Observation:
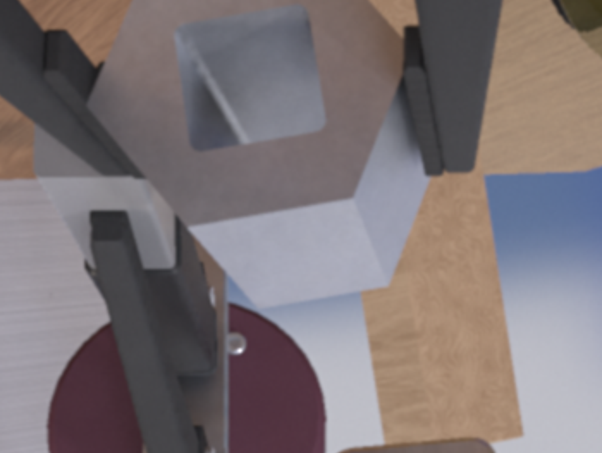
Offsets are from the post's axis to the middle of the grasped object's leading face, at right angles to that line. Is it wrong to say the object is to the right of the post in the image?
No

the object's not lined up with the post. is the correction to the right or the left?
to the left

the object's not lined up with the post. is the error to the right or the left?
to the right

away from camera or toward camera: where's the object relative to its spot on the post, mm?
toward camera, 15 mm

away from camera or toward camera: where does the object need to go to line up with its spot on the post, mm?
away from camera, 15 mm

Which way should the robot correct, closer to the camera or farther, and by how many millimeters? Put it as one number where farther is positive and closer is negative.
+15 mm

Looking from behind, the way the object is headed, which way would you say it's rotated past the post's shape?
Counterclockwise.

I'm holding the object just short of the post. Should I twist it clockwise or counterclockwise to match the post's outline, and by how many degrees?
Clockwise, 7 degrees.

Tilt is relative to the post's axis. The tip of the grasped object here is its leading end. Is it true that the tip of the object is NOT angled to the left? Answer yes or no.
yes

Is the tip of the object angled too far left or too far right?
Too far right

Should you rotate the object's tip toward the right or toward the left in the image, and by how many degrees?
Toward the left, 9°
